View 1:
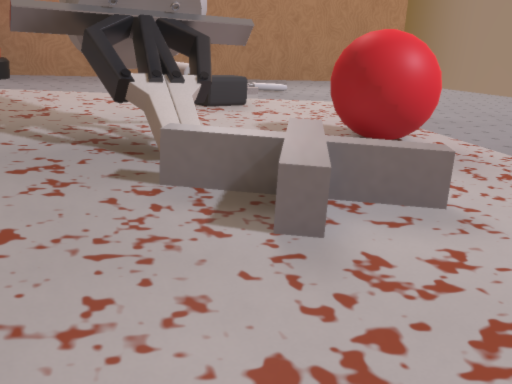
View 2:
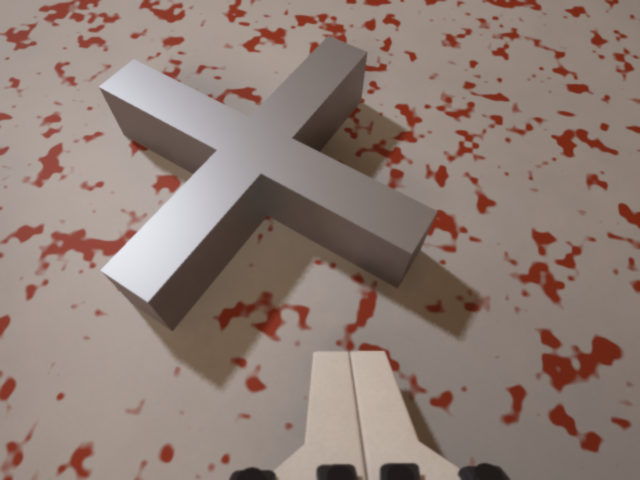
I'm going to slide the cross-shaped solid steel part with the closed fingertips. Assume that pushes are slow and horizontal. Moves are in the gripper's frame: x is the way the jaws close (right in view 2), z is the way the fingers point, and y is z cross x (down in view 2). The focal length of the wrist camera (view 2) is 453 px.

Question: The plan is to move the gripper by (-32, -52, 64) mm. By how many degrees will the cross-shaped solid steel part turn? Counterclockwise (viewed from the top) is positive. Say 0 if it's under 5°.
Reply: 0

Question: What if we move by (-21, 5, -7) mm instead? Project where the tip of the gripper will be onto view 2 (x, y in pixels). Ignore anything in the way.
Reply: (265, 406)

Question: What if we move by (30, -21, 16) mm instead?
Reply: (455, 268)
